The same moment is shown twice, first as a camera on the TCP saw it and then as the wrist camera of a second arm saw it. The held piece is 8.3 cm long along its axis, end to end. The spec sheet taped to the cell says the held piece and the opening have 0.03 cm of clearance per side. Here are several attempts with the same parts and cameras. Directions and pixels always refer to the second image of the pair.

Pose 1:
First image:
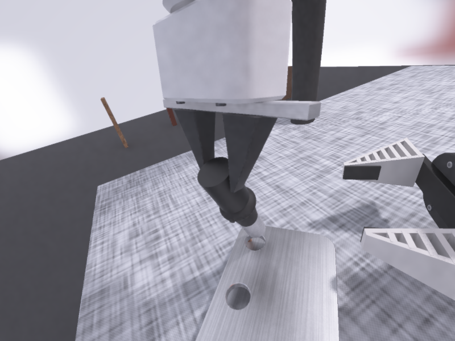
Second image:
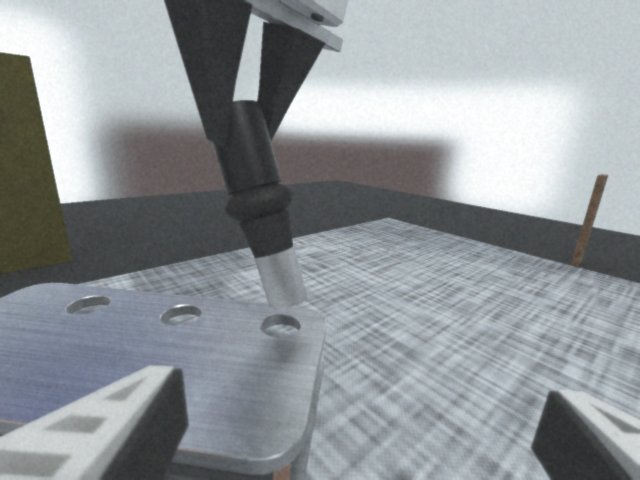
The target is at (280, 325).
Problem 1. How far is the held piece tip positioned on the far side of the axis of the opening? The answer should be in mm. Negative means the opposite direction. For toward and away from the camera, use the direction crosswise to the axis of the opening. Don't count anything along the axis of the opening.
-2

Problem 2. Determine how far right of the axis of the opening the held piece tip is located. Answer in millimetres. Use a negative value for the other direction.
3
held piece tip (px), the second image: (288, 301)
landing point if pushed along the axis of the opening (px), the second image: (288, 327)

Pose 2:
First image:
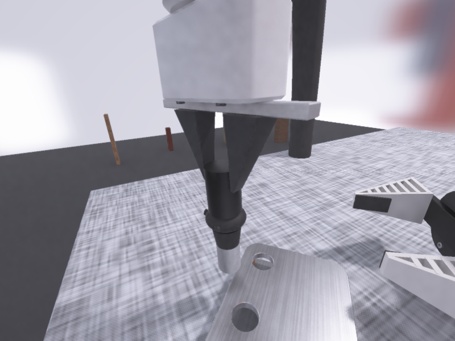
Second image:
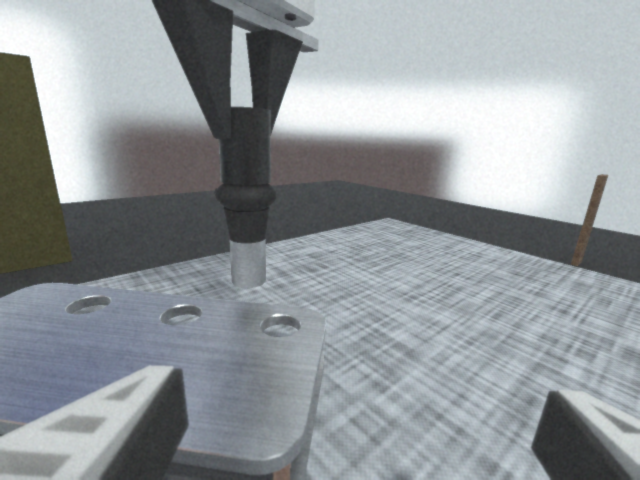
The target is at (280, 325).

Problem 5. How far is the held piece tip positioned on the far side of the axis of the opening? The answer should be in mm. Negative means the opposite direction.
27

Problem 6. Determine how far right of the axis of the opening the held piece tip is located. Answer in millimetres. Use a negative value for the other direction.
-15
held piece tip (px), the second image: (249, 281)
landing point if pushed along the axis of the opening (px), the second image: (249, 298)
